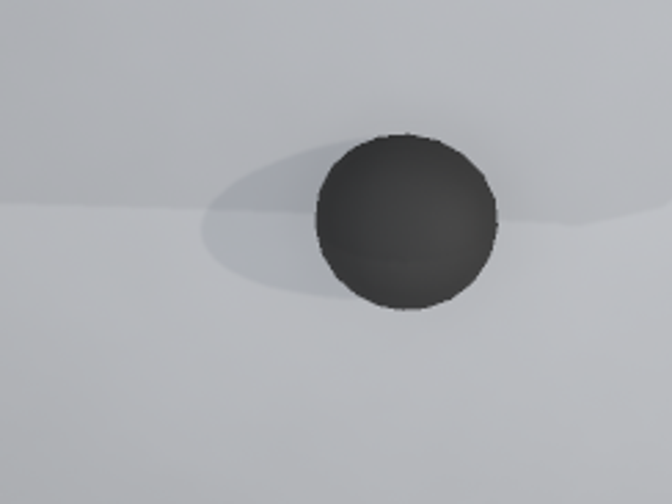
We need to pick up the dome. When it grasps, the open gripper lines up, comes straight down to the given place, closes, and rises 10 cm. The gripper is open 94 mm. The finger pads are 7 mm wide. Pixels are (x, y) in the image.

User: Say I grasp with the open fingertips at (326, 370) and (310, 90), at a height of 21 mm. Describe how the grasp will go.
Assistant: The fingers miss it, and close on air.
